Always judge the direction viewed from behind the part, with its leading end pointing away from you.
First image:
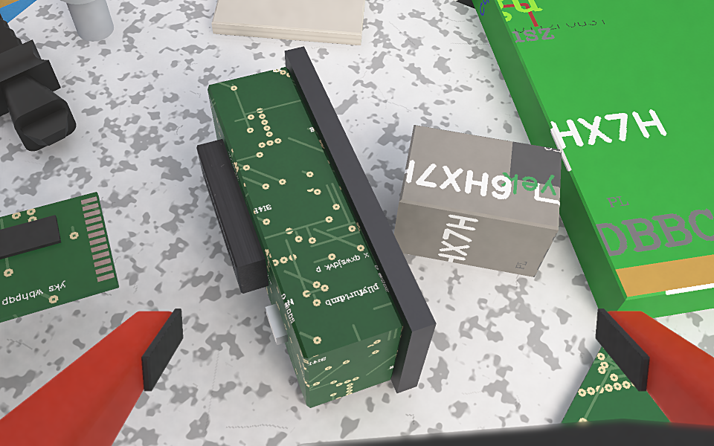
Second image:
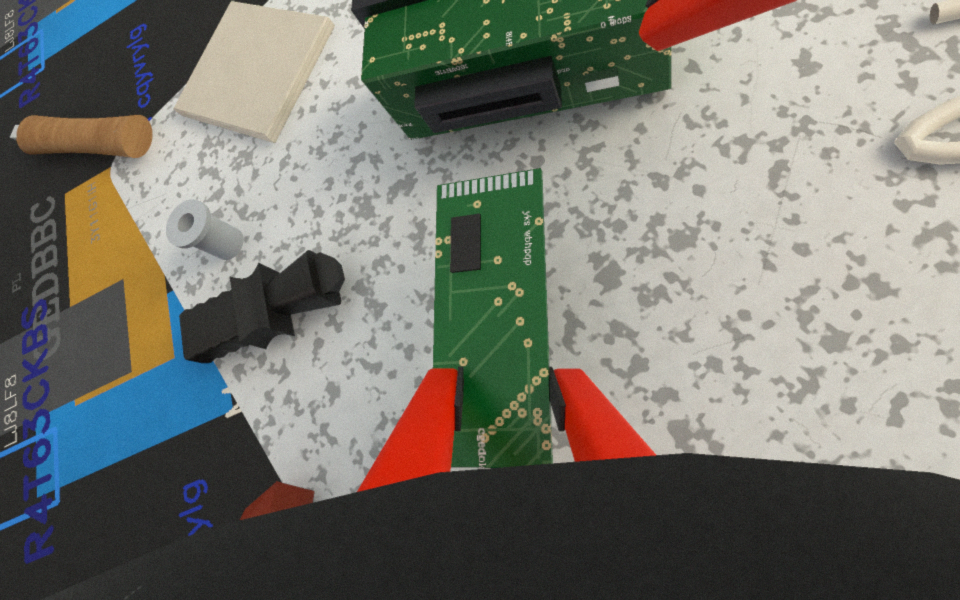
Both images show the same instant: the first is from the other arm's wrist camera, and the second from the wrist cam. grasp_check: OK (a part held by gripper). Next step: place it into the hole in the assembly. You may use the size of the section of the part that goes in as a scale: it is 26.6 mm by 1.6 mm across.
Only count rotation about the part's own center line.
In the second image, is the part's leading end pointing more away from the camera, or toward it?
Away
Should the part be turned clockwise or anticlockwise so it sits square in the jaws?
Clockwise
